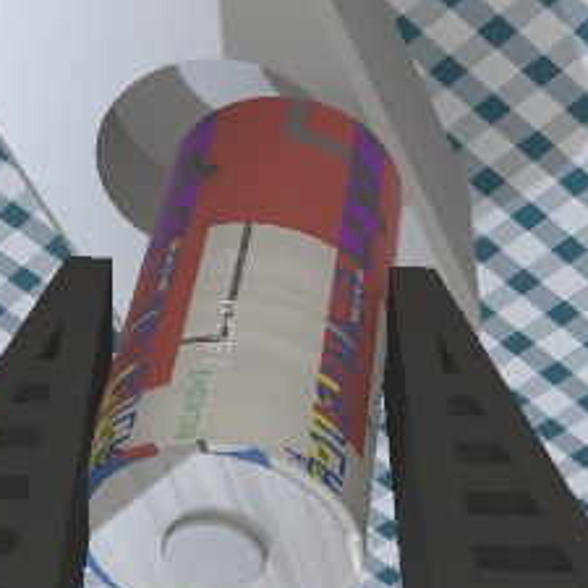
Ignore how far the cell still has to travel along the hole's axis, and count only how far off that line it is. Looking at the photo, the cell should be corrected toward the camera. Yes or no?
Yes

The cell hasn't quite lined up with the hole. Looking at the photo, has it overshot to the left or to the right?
It has overshot to the right.

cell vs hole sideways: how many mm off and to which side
8 mm, right

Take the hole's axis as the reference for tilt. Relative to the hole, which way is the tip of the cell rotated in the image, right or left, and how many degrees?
Right, 5 degrees
